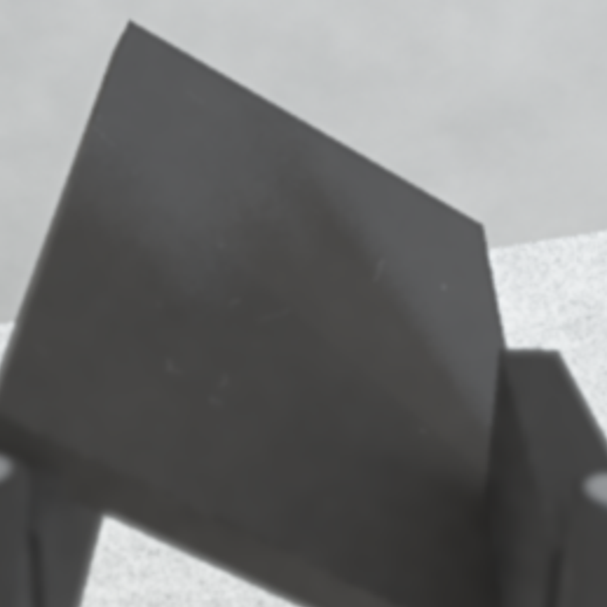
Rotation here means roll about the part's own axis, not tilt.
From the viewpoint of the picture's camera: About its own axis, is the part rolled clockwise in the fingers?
Yes
